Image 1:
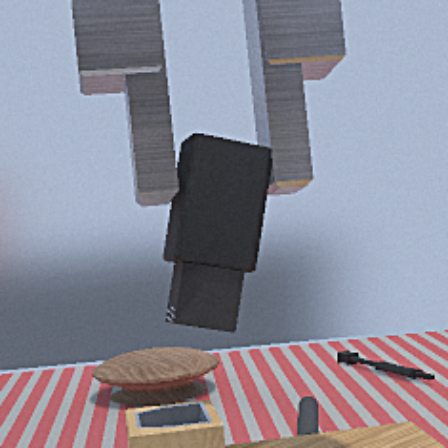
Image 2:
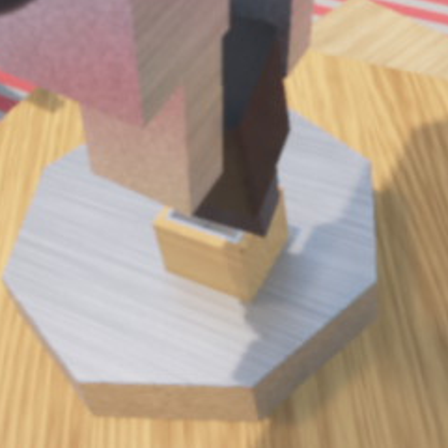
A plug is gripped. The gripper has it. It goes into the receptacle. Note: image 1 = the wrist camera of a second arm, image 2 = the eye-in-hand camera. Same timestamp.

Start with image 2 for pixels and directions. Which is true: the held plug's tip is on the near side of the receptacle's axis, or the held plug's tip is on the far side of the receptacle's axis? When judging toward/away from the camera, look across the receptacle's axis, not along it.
Near side

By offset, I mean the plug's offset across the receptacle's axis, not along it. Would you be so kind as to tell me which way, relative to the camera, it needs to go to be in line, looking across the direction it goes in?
Away from the camera

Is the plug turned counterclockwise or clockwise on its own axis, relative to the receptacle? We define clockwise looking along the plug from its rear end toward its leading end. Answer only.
Counterclockwise

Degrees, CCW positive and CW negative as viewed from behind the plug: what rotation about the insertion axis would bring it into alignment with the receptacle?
-5°

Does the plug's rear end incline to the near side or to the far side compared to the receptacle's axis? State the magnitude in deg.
Near side, 16°

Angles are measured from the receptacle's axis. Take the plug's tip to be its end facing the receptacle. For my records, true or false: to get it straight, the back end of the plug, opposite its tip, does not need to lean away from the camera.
False

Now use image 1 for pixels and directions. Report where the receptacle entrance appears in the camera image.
x=171, y=416

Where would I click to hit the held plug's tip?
x=198, y=327

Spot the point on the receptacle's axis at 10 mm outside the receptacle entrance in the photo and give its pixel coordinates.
x=167, y=374

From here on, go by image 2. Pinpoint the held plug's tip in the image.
x=238, y=193

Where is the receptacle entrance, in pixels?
x=217, y=203

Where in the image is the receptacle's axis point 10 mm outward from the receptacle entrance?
x=211, y=173

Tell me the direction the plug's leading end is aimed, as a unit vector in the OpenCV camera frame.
[0.13, 0.57, 0.81]

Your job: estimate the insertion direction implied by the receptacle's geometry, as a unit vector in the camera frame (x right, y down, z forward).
[0.13, 0.78, 0.62]

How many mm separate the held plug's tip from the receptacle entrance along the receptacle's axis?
18.2 mm

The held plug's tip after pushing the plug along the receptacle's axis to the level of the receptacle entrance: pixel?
x=248, y=251

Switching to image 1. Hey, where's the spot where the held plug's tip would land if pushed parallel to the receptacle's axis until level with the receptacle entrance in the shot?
x=204, y=398

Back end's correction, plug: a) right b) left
b
